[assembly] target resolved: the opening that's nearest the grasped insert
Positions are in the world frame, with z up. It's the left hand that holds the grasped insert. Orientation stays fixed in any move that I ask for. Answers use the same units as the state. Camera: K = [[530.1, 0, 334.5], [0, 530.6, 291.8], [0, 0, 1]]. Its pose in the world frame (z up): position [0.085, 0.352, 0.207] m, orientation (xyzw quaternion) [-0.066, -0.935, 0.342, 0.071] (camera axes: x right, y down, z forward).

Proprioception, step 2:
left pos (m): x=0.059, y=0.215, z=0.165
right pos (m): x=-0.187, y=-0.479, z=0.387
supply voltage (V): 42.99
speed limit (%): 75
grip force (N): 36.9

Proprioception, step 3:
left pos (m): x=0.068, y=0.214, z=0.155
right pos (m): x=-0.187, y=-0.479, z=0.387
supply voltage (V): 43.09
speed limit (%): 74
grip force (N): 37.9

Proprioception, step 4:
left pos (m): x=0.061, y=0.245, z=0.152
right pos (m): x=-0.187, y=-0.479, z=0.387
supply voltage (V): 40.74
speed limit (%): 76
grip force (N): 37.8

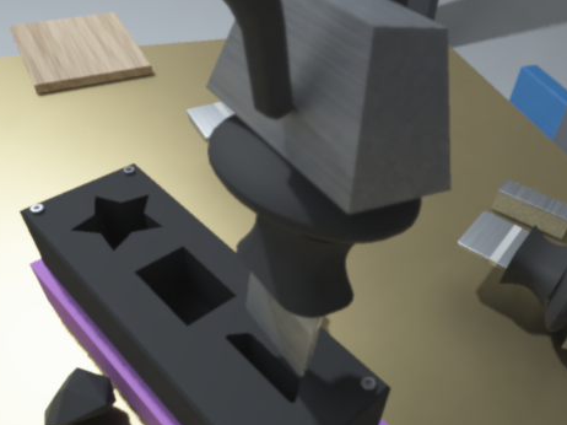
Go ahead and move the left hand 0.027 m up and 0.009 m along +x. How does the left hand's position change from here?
x=0.009, y=0.000, z=0.027
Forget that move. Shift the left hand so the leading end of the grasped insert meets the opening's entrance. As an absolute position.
x=0.066, y=0.244, z=0.138
